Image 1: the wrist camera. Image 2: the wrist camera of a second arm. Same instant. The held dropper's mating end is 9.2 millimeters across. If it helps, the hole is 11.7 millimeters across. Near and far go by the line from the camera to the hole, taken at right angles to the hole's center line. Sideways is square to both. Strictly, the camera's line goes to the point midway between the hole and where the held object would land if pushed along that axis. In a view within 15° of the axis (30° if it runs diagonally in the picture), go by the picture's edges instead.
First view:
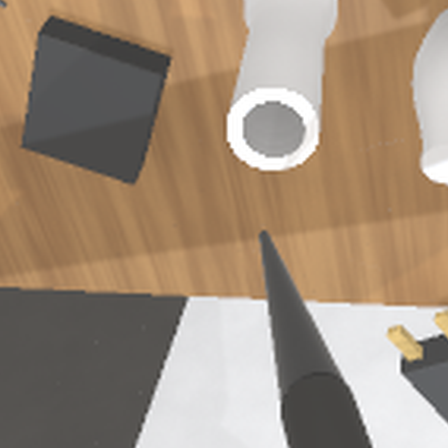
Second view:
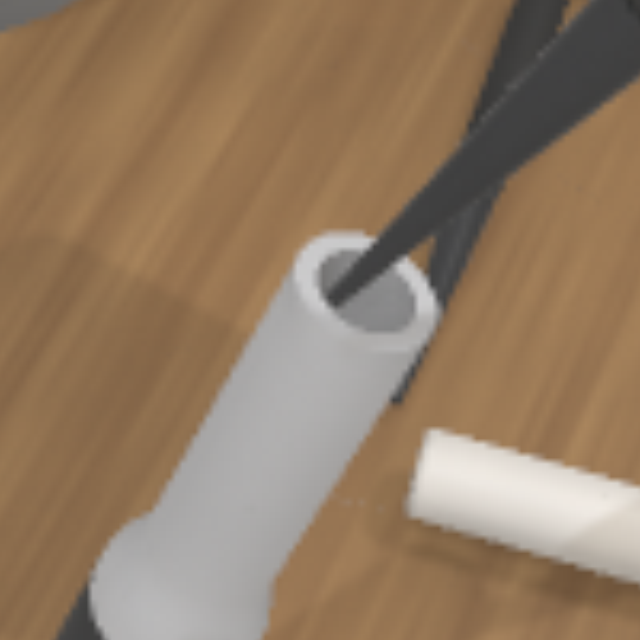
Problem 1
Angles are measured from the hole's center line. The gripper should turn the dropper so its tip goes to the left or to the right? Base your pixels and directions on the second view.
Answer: So the tip goes to the right.
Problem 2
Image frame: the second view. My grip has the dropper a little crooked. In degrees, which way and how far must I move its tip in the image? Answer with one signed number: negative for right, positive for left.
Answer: -13.2°
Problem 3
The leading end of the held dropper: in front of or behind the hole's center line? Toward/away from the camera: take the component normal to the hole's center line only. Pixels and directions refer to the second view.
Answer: in front
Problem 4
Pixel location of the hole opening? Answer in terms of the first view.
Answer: x=273, y=130
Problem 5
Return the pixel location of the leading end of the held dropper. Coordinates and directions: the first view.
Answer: x=263, y=235
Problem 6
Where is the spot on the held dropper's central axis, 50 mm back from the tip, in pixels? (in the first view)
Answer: x=317, y=408
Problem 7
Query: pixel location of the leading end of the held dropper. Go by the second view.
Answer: x=333, y=300
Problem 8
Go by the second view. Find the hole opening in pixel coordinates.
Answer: x=366, y=291
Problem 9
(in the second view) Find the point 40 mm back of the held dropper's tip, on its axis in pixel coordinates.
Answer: x=590, y=62
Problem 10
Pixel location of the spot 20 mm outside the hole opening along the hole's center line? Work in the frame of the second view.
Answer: x=439, y=170
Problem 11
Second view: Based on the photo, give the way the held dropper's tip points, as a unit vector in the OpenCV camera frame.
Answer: [-0.55, 0.62, 0.56]
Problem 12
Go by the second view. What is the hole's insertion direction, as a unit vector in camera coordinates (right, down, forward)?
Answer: [-0.32, 0.70, 0.63]
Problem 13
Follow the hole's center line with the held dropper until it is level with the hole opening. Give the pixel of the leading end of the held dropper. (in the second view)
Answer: x=295, y=363
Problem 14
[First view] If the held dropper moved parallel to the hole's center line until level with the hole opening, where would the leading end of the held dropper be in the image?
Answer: x=268, y=202
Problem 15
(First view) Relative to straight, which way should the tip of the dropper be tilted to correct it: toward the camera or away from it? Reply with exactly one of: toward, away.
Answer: toward
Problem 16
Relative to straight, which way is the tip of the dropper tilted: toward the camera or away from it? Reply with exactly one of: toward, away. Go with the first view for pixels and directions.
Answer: away
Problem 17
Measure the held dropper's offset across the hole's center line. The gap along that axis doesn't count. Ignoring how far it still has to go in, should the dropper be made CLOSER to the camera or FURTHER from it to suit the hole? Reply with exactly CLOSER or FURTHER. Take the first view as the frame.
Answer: CLOSER
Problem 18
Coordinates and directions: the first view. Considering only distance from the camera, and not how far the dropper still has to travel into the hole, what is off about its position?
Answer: It is too far from the camera
